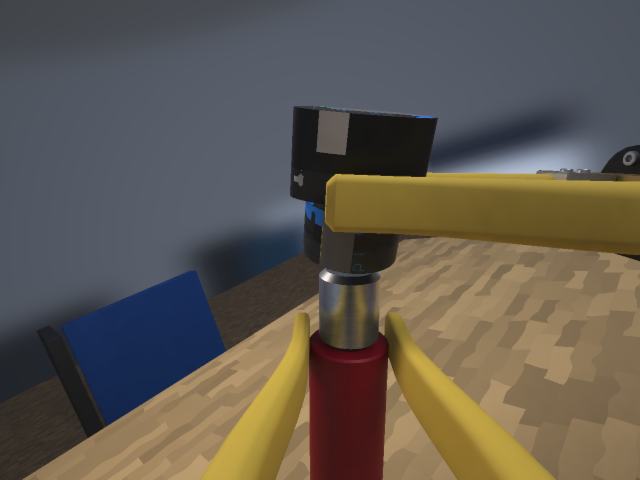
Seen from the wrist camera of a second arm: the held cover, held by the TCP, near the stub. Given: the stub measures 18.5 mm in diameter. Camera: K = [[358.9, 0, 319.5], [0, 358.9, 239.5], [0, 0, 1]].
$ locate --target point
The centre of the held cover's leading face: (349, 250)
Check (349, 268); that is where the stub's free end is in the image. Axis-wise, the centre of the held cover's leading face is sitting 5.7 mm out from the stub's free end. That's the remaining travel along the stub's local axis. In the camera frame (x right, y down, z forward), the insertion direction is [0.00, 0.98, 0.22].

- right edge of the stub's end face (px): (374, 269)
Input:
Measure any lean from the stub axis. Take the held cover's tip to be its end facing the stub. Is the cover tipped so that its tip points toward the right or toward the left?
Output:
Its tip points toward the left.
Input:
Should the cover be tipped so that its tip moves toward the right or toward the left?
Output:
Its tip should move toward the right.
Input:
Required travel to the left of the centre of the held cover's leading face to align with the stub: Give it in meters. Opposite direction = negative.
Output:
-0.0003
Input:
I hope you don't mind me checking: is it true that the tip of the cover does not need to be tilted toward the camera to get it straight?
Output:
No
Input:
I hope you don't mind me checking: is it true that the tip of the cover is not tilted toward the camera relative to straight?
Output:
Yes
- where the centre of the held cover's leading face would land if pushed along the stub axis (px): (348, 269)
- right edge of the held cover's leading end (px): (395, 255)
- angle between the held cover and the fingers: 89°
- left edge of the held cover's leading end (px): (303, 246)
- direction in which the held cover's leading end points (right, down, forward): [-0.07, 0.90, 0.42]
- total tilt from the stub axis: 13°
